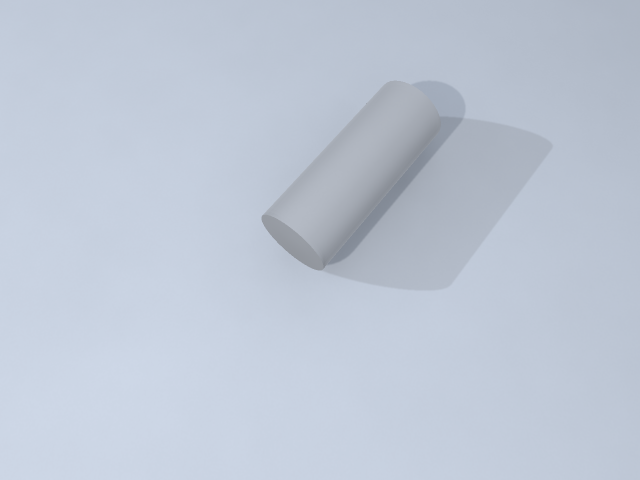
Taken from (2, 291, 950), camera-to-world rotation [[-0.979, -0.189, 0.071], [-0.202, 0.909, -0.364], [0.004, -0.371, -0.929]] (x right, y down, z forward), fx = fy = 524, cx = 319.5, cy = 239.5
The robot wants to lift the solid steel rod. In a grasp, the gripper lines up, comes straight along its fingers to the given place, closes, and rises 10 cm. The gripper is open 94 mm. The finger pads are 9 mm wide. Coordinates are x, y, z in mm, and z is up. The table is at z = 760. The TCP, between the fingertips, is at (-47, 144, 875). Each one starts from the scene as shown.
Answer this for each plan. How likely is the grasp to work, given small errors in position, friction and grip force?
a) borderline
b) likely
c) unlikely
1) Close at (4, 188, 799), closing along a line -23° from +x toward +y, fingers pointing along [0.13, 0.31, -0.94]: c
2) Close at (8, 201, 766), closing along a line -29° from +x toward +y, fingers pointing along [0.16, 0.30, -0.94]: b
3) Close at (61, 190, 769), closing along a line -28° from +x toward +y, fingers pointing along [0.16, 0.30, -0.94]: c
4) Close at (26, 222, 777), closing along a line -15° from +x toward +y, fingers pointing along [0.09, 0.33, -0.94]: a
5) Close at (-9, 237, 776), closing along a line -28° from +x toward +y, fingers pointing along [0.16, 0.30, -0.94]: c
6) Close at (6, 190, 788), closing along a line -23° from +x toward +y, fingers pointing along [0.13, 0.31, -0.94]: c
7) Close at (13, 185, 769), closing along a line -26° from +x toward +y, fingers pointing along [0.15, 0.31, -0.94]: b
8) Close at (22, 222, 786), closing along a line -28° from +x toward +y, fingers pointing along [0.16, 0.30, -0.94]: c
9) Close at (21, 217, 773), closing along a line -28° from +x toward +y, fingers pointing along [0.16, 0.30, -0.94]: b
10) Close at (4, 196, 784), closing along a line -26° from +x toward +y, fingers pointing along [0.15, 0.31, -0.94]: c
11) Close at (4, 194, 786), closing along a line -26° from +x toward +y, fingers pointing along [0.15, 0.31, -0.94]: c
